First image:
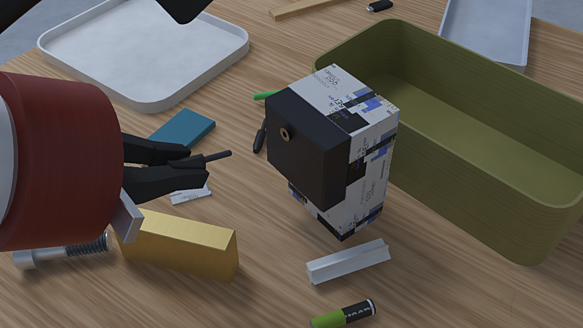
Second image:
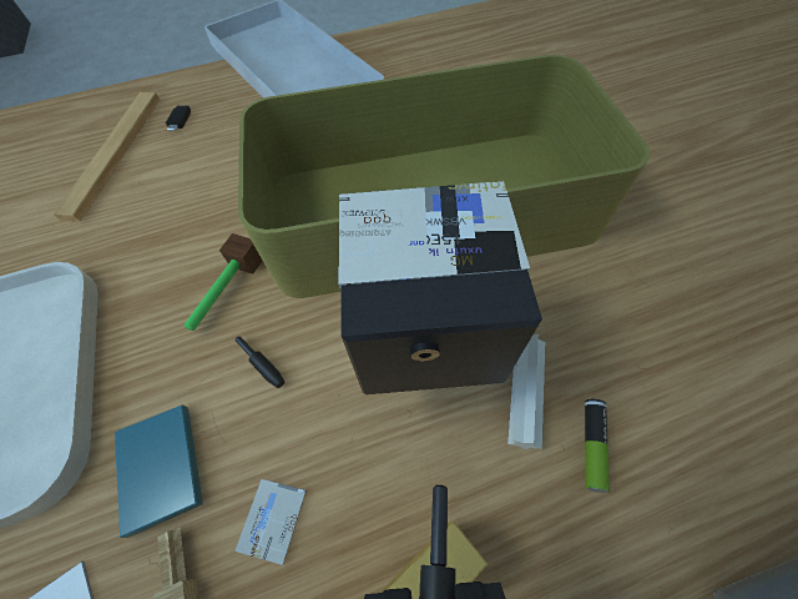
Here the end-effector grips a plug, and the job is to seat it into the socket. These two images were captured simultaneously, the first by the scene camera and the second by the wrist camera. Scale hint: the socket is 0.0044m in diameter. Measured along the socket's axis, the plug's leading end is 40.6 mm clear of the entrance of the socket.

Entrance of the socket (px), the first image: x=284, y=134
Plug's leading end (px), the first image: x=231, y=152
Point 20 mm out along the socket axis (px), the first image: x=259, y=147
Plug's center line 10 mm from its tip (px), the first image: x=215, y=156
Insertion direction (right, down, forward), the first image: [0.79, -0.44, 0.43]
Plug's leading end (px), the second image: x=440, y=486
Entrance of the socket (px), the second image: x=425, y=355
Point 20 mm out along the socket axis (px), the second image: x=432, y=415
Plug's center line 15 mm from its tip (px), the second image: x=438, y=552
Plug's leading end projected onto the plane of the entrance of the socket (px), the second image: x=424, y=346
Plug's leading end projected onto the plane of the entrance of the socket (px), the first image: x=283, y=125

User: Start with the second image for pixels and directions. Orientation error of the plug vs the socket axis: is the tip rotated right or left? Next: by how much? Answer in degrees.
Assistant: 9 deg right

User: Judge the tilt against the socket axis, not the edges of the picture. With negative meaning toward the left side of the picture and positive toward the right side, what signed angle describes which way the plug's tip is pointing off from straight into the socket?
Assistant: +9°

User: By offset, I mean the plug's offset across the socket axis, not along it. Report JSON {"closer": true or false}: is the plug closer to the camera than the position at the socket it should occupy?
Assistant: {"closer": true}

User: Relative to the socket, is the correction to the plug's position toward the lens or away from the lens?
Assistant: Away from the lens

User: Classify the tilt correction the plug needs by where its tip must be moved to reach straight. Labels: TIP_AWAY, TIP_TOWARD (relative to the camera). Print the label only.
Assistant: TIP_TOWARD

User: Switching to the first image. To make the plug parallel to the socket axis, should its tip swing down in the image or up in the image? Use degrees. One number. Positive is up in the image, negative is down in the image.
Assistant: +11
